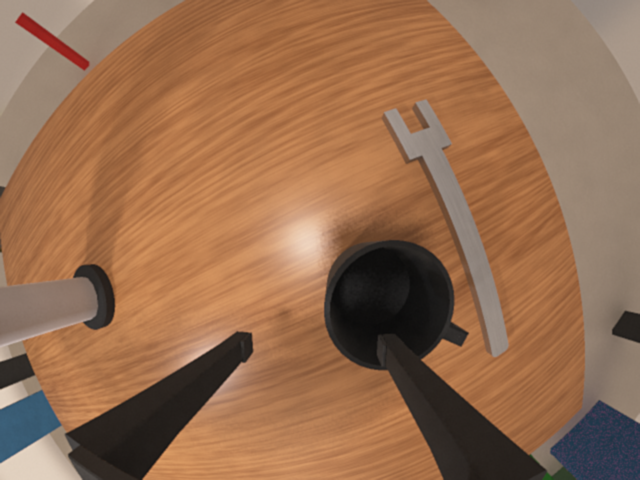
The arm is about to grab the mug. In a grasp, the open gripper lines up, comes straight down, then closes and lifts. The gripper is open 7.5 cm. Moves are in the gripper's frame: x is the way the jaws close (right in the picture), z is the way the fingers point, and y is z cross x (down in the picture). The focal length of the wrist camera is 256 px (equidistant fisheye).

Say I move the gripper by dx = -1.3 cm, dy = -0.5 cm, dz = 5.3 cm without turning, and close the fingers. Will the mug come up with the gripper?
Yes
